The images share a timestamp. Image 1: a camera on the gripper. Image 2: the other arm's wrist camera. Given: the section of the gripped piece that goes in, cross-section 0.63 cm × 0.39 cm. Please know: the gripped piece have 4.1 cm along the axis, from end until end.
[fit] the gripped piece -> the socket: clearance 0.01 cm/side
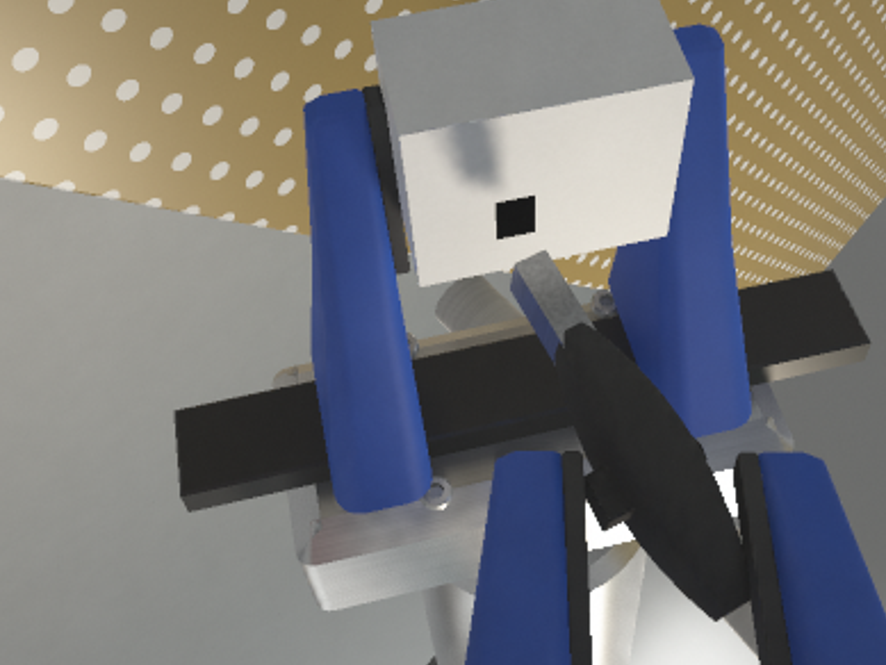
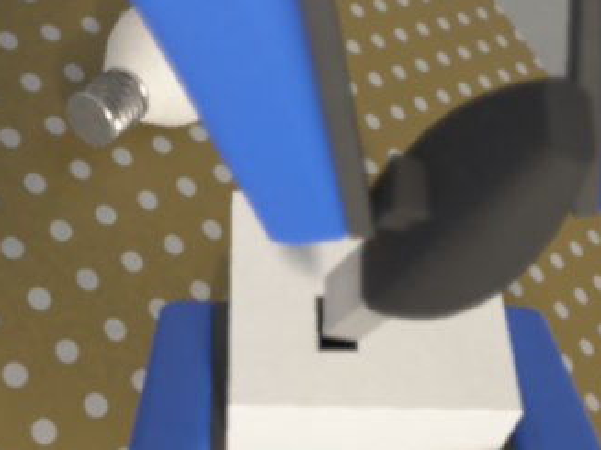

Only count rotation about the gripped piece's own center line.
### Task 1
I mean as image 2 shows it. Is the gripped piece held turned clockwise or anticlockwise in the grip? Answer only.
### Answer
clockwise
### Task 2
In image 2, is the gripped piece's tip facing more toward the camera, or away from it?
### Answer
away
